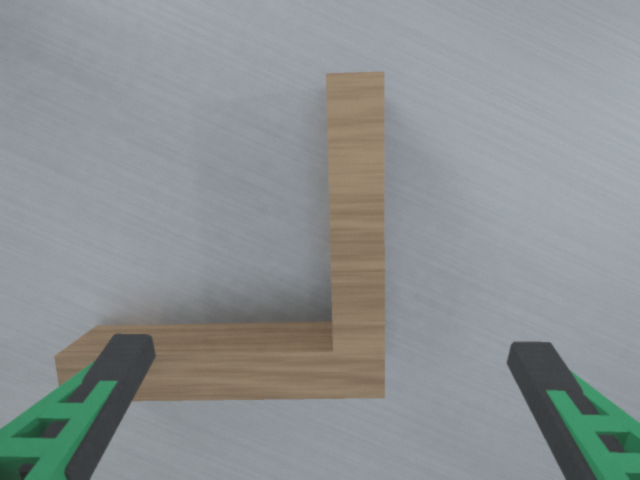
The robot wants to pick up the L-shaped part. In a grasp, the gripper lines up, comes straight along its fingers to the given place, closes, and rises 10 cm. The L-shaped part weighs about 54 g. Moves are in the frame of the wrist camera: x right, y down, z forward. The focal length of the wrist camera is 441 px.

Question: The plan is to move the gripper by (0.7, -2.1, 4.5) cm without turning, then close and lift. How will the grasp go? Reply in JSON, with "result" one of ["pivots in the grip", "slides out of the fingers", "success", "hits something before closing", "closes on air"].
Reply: {"result": "success"}

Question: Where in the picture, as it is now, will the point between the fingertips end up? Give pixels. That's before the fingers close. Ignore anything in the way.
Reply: (347, 252)

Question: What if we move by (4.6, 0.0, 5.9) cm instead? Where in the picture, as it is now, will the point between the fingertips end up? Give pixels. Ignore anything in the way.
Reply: (454, 309)

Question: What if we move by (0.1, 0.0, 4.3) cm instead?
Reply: (328, 314)

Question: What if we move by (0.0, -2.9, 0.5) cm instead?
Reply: (329, 221)

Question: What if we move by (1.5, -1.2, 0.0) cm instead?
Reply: (395, 297)

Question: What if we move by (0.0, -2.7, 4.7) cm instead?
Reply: (326, 234)

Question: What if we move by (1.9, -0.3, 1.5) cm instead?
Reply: (401, 324)

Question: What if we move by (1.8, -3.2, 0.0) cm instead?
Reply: (408, 209)
